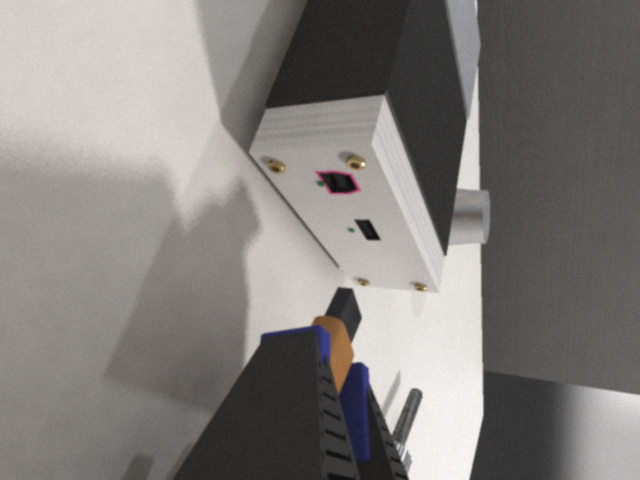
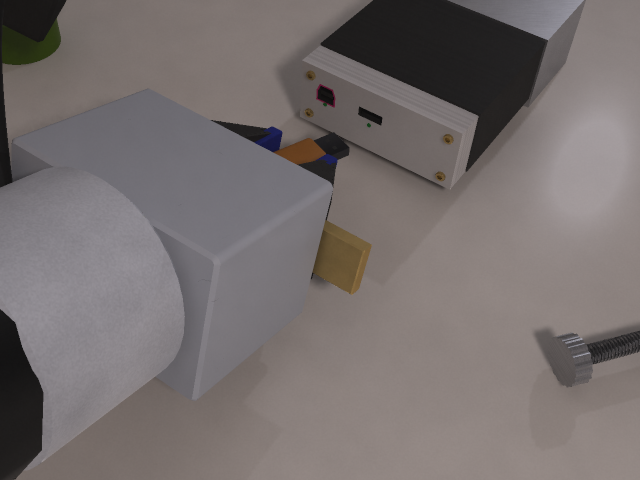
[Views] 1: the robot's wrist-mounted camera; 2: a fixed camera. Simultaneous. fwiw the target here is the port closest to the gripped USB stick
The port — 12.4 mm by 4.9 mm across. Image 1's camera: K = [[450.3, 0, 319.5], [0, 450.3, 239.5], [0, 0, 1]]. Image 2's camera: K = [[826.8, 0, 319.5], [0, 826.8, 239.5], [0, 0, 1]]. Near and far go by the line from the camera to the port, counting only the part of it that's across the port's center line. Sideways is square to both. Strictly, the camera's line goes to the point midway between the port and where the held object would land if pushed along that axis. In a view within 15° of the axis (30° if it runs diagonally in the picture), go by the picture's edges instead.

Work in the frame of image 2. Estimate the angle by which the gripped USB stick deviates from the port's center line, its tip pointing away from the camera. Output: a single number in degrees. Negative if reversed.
-11
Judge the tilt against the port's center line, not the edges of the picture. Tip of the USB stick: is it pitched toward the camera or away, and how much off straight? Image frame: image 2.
Toward, 11°
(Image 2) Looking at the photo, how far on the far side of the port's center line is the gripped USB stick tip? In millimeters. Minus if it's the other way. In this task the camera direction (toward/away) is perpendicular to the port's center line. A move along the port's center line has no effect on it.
0.0
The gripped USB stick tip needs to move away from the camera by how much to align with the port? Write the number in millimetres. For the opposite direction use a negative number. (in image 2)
0.0
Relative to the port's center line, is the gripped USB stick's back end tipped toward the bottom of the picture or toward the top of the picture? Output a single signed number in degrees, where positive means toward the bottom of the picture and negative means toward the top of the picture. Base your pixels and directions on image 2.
-18
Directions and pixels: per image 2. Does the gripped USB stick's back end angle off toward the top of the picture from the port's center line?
Yes
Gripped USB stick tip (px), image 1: (350, 302)
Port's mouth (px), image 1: (367, 230)
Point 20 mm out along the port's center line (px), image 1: (353, 292)
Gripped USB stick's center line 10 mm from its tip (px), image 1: (337, 330)
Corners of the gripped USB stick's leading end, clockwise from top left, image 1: (337, 286), (353, 287), (362, 317), (348, 316)
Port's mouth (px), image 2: (370, 116)
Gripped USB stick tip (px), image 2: (341, 143)
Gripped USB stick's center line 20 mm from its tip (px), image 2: (302, 159)
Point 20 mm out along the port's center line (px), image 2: (345, 139)
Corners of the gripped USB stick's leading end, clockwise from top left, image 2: (334, 131), (350, 147), (349, 155), (333, 139)
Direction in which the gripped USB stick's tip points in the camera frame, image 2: [0.83, -0.39, 0.40]
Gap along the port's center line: 23.0 mm
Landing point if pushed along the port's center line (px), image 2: (370, 116)
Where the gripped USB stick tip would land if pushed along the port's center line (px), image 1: (367, 230)
